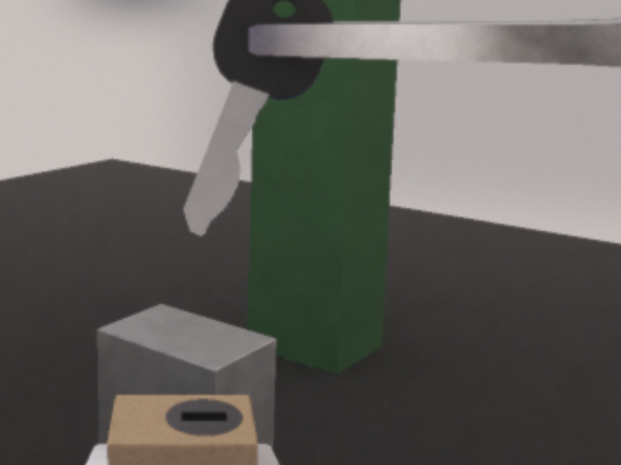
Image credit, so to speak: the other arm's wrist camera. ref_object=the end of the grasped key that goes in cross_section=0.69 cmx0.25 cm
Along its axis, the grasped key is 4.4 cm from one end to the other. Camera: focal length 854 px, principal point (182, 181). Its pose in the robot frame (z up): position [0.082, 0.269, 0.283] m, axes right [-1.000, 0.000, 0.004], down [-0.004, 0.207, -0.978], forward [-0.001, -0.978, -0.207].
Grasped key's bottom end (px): (196, 234)
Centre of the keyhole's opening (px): (204, 416)
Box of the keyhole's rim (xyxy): [180, 412, 227, 421]
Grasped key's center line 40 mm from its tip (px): (282, 12)
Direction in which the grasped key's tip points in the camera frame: [-0.36, 0.93, -0.06]
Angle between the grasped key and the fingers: 71.1°
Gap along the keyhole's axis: 29.7 mm
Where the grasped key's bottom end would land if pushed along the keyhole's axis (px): (196, 400)
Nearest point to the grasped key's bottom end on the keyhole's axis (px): (205, 244)
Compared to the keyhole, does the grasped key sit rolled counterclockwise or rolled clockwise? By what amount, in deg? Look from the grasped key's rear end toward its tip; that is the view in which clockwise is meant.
Clockwise, 8.0°
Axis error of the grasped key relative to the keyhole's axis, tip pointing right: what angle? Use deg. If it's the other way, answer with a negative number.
-21.0
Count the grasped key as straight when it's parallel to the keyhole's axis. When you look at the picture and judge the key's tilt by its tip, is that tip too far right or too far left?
The tip is too far left.
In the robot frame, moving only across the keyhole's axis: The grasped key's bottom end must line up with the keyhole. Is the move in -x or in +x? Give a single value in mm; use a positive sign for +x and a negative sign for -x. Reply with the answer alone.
-1.2
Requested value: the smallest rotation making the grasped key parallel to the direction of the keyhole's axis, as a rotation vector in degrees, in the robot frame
[-15, 22, 0]
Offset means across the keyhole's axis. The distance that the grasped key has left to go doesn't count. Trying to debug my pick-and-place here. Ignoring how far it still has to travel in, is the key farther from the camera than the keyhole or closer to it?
Farther
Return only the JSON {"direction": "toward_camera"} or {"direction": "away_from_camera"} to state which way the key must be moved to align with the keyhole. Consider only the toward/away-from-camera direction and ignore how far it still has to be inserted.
{"direction": "toward_camera"}
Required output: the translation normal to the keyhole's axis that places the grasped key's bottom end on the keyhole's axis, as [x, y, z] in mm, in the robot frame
[-1.2, 6.0, 0.0]
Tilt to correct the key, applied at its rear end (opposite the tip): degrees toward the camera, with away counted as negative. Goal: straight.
16.4°
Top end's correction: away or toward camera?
toward
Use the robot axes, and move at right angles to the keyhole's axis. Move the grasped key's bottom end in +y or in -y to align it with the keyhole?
+y
